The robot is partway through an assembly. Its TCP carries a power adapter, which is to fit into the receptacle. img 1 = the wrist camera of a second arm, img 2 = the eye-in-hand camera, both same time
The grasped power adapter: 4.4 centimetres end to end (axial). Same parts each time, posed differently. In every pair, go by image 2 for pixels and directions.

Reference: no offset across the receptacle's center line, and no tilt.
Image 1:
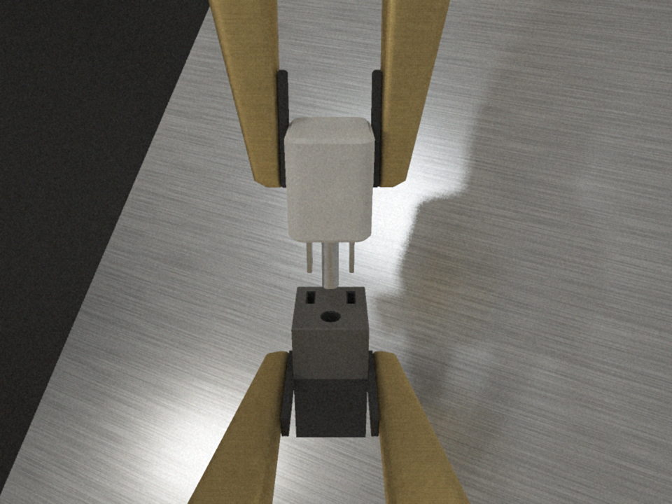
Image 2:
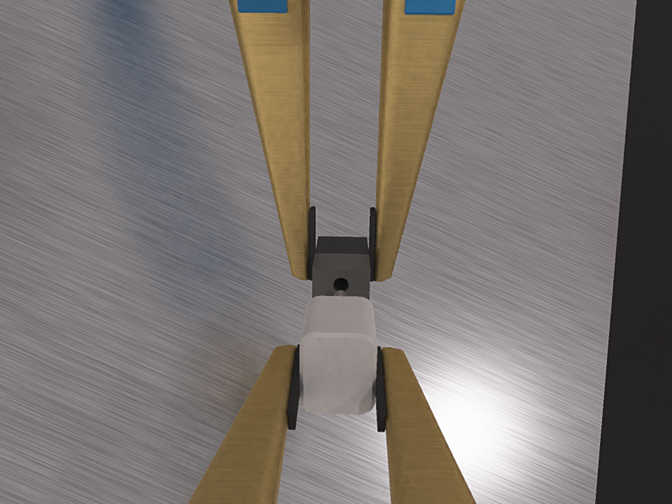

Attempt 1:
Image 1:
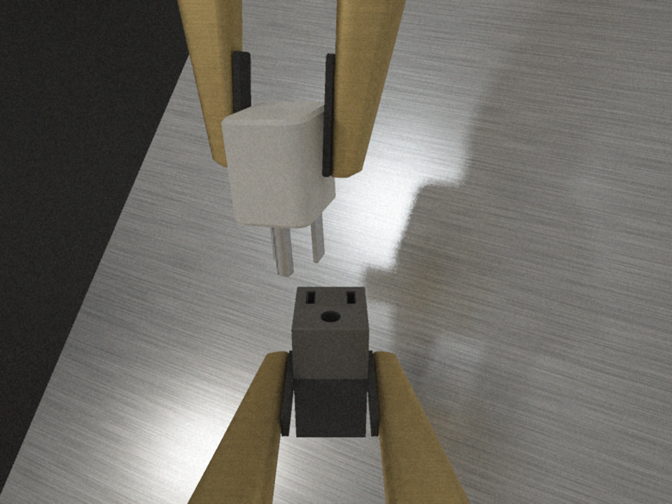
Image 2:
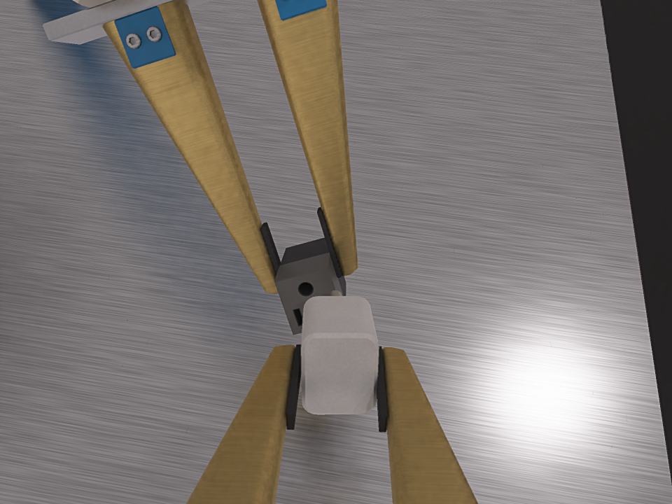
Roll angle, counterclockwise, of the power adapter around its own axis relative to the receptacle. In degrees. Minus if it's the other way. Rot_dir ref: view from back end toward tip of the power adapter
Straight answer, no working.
-17

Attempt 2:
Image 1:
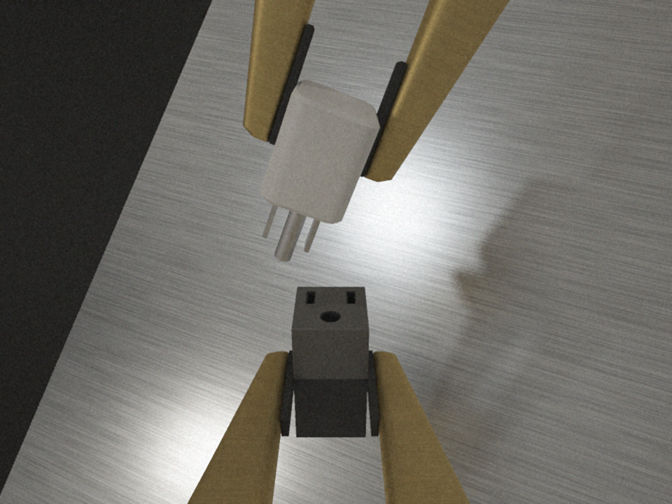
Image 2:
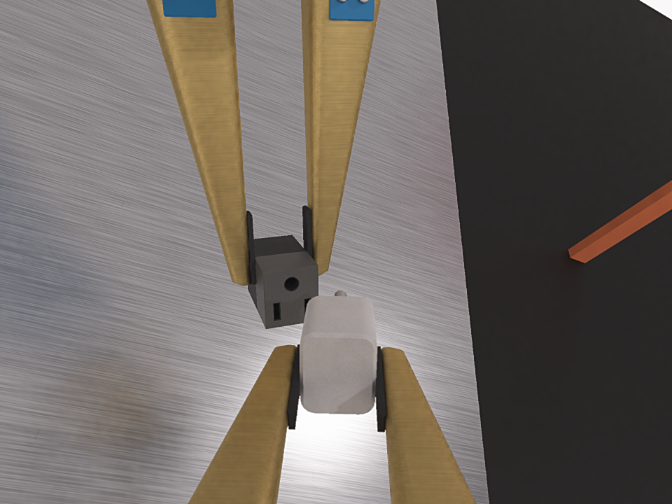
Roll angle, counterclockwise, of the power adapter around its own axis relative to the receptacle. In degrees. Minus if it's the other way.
-1

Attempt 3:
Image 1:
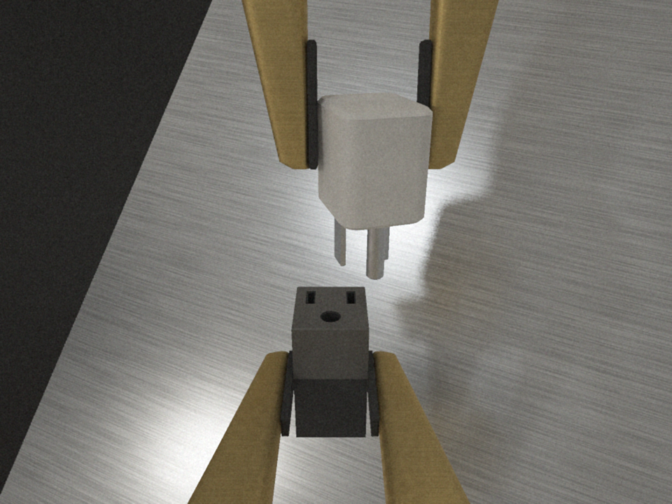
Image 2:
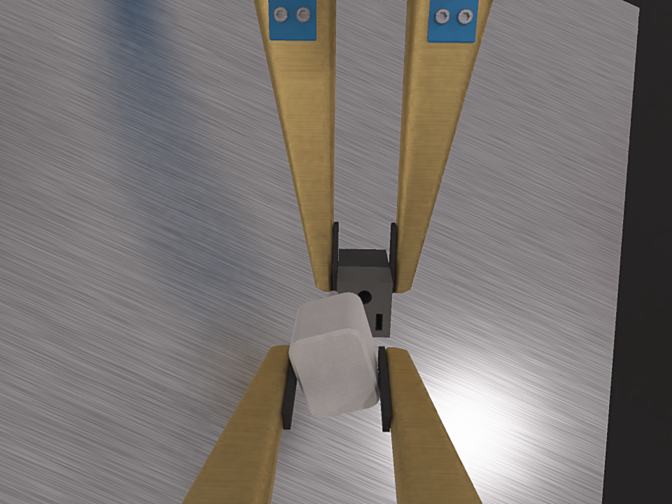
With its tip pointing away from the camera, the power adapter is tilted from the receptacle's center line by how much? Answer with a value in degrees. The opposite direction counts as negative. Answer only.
0
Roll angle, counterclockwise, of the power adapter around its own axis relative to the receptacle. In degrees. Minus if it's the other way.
17

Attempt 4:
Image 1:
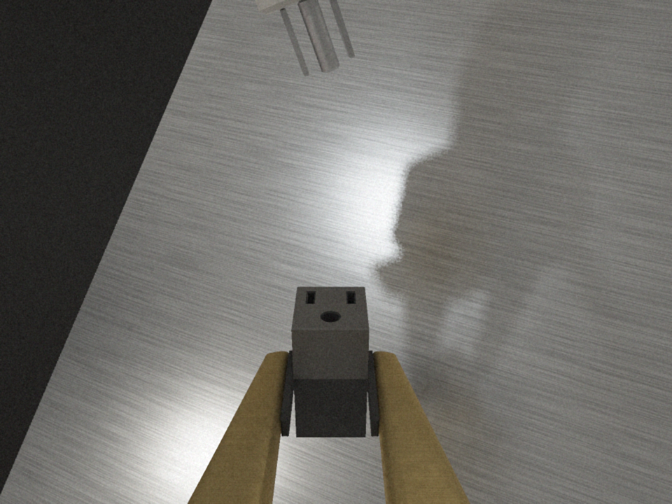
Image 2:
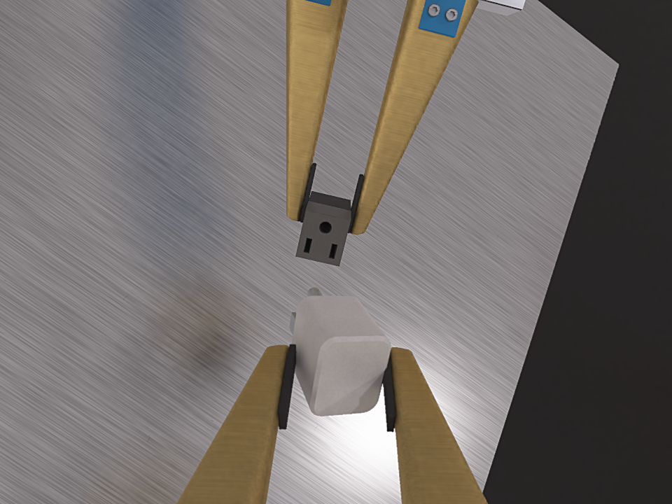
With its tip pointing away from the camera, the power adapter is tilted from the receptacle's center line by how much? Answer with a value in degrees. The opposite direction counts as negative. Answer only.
-1
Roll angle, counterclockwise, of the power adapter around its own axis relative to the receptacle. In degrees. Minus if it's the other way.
4

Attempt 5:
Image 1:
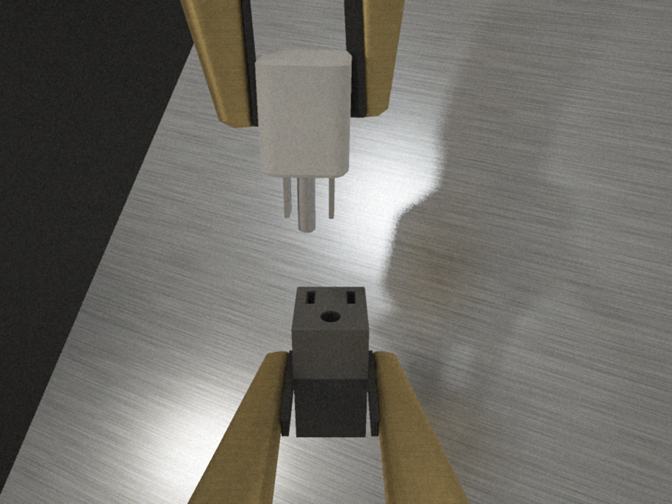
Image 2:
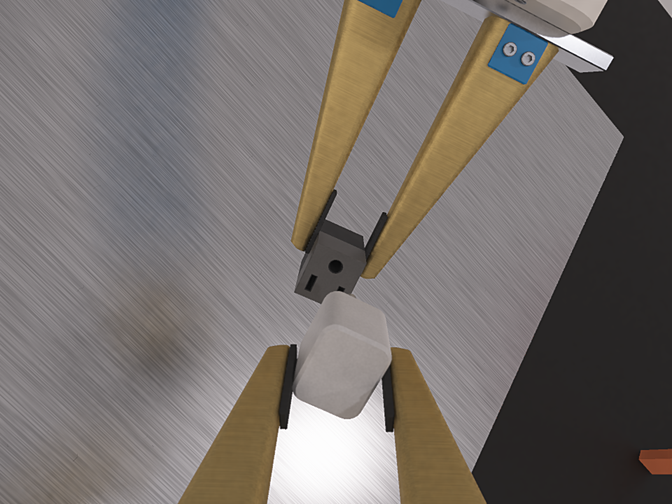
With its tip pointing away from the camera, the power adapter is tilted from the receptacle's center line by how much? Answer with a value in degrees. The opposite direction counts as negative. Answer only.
0
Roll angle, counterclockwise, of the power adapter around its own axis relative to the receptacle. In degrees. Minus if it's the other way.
-2
